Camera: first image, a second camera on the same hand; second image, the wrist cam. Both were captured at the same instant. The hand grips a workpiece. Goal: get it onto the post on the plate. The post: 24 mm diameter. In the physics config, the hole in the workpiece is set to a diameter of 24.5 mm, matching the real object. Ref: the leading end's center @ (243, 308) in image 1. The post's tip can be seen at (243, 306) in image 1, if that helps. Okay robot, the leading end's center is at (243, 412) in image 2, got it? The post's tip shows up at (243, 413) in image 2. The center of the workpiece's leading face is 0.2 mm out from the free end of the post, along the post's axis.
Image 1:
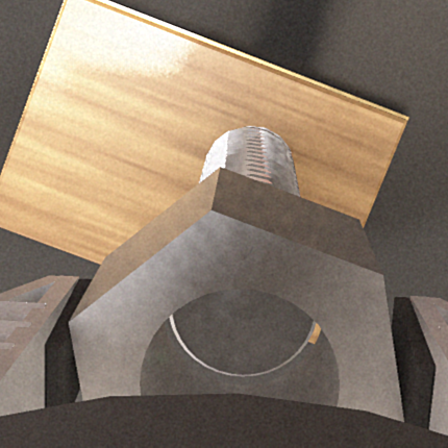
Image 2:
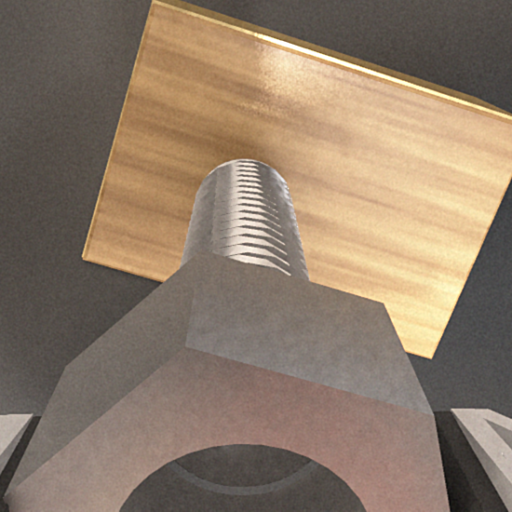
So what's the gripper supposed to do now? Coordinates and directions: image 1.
It's lined up and straight, so slide it straight on.
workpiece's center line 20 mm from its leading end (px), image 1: (239, 383)
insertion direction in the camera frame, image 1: [-0.01, -0.09, 1.00]
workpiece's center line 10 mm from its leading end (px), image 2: (243, 473)
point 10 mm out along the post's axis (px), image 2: (243, 473)
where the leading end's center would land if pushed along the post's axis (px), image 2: (243, 411)
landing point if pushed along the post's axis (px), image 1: (243, 307)
